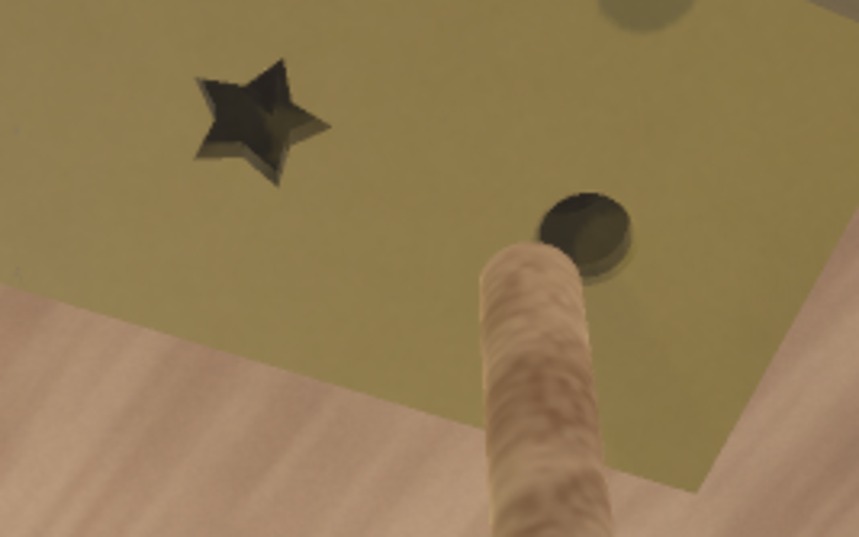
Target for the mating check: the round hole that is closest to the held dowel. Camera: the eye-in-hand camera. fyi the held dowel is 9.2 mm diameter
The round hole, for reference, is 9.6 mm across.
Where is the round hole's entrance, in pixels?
(586, 238)
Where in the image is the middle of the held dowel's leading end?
(530, 288)
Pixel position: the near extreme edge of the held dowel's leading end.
(516, 243)
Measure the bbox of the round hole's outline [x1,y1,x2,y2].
[539, 195, 633, 280]
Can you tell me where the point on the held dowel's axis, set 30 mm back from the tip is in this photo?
(546, 464)
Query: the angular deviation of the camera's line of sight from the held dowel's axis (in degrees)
27 degrees
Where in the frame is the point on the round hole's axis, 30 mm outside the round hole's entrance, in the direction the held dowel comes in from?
(637, 397)
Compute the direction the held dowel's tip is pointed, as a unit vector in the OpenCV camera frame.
[-0.14, -0.55, 0.82]
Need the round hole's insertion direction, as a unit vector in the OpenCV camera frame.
[-0.22, -0.58, 0.78]
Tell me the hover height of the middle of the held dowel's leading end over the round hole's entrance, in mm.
21.4 mm
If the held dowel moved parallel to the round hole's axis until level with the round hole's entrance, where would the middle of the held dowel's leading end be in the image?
(501, 180)
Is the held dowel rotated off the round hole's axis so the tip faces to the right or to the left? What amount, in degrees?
Right, 4 degrees
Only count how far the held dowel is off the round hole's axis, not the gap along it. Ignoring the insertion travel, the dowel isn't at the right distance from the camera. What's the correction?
Move it farther from the camera.
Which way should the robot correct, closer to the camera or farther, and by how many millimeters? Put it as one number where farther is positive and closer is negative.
+8.7 mm
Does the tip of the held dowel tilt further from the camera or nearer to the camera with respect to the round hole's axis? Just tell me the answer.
Further
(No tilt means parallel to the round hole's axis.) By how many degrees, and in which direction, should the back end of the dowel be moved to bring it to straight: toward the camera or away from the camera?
3°, away from the camera
